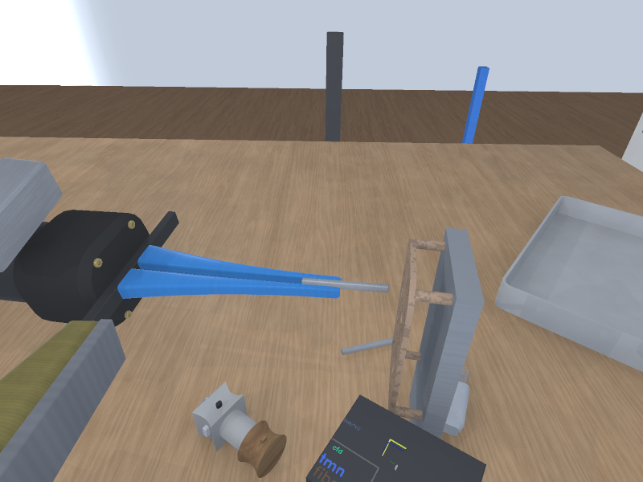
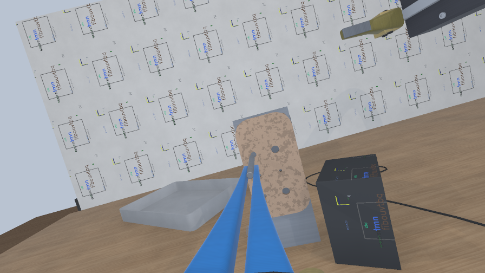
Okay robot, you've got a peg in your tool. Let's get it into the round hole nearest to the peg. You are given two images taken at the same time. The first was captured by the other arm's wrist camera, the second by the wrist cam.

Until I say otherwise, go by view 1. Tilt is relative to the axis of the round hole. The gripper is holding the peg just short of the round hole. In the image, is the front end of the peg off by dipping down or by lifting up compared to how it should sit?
up
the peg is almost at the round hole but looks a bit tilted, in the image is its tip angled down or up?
its tip is angled up.
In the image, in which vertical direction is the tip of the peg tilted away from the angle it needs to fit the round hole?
Up
